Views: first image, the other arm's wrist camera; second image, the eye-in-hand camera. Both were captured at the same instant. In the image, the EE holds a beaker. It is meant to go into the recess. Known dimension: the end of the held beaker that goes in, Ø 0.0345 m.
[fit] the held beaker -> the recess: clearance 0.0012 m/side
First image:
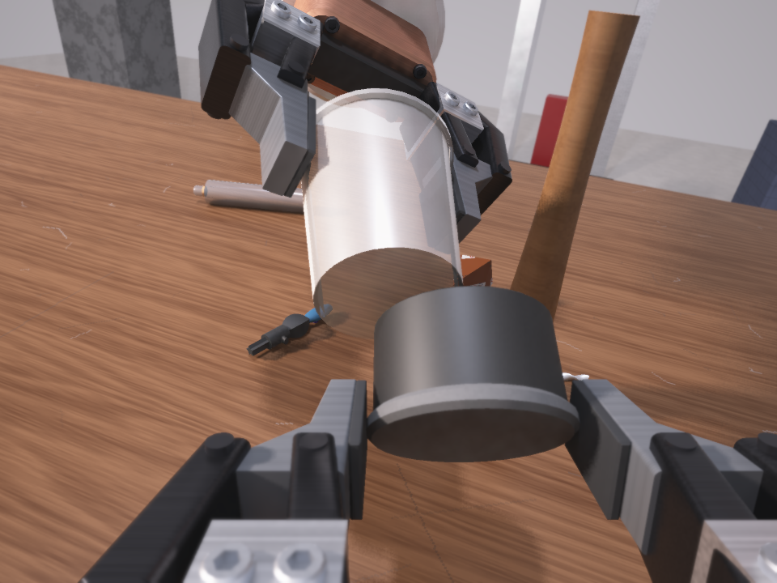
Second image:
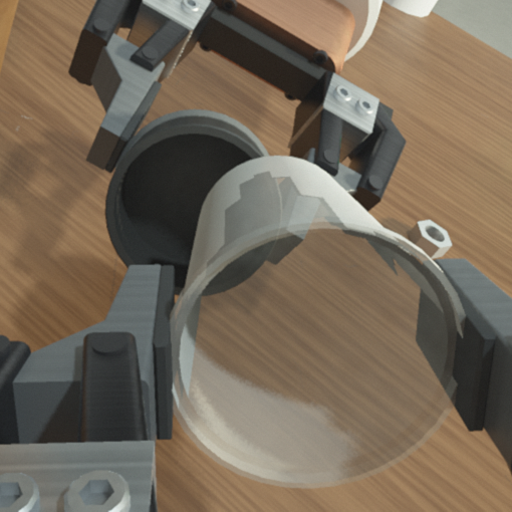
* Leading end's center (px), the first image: (388, 298)
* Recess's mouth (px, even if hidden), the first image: (461, 330)
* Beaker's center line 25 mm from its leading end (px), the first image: (380, 222)
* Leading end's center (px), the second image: (274, 228)
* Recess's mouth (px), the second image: (193, 212)
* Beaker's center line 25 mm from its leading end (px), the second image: (291, 282)
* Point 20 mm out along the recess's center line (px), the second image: (192, 236)
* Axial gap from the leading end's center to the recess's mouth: 4.8 mm
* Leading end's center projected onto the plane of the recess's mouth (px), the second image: (272, 223)
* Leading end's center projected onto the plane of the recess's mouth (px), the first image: (388, 317)
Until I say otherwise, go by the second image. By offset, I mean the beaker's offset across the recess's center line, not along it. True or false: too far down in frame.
True
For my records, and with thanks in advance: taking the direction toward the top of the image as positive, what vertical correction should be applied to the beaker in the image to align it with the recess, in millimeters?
+2.6 mm
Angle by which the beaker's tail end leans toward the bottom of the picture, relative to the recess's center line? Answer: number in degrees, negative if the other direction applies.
8
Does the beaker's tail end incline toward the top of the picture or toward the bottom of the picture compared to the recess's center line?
Down
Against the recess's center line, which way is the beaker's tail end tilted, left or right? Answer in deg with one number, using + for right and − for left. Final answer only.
1
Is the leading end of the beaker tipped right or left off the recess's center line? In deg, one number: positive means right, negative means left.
-1
